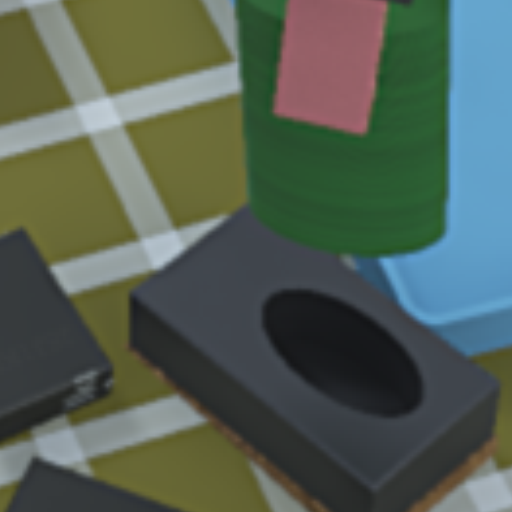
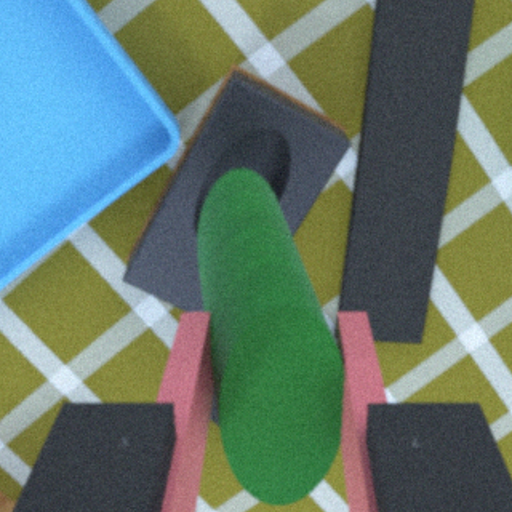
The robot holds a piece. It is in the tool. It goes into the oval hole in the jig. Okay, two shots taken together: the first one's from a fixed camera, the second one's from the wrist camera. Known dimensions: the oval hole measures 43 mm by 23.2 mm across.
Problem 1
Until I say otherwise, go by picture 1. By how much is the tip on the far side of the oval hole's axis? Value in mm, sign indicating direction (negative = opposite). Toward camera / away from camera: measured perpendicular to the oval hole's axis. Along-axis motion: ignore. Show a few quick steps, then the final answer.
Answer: Picture 1: tip at (347, 211), oval hole at (341, 351)
Picture 2: tip at (241, 248), oval hole at (241, 191)
Let g be the gap along the axis, d the offset away from picture 1's camera, and s the offset to the right in picture 1
s ≈ -1.3 mm
In picture 1 it looks 28.6 mm out along the axis: 0.61 g + 0.79 d = 28.6
In picture 2 it looks -1.0 mm across the axis (right is positive): -0.99 d - 0.11 s = -1.0
Solving: g = 45.4 mm, d = 1.2 mm
Answer: +1.2
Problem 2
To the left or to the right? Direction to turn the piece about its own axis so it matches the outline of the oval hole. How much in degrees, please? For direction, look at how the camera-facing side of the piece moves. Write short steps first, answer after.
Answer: Across its tip, its midline runs from (250, 193) to (445, 228)
Matched to the oval hole, that would run from (275, 157) to (421, 267)
So it's rolled about 30° to the right
Answer: 30 degrees left
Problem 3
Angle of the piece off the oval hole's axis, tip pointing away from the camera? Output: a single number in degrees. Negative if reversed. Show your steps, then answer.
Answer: If it were straight, the piece would be seen about 40° from end-on
It's seen about 36° from end-on
Its tail end leans 40 - 36 = 4° nearer to the camera, so its tip points further from the camera
Answer: +4
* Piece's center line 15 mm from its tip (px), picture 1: (346, 167)
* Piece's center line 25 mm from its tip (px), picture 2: (252, 293)
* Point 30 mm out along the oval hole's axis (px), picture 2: (243, 223)
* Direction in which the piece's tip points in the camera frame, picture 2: [-0.15, -0.52, 0.84]
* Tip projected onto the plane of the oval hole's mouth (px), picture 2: (238, 195)
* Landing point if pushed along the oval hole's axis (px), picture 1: (336, 347)
